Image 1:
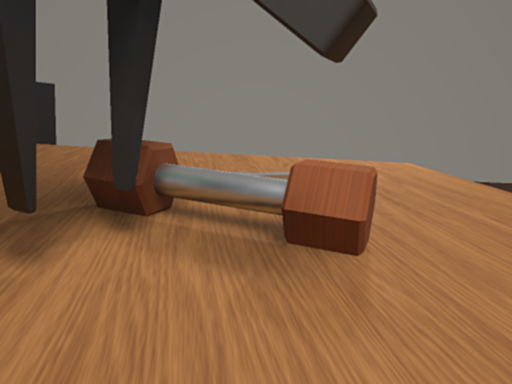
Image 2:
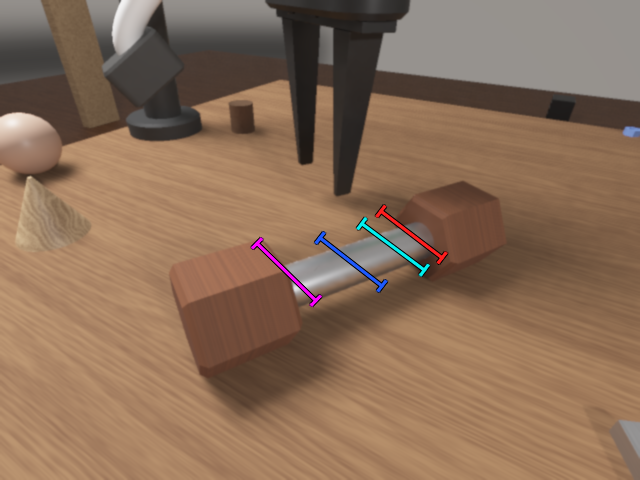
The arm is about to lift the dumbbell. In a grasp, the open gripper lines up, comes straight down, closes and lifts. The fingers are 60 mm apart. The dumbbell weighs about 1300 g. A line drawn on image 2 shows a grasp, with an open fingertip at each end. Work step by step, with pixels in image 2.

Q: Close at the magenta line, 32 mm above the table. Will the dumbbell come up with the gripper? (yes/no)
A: Open fingertips: (257, 243) and (315, 300)
Way in: clear.
The fingers overlap it by 16 mm from their tips.
They meet a corner or a slope.
That's too steep for friction to hold.
Answer: no
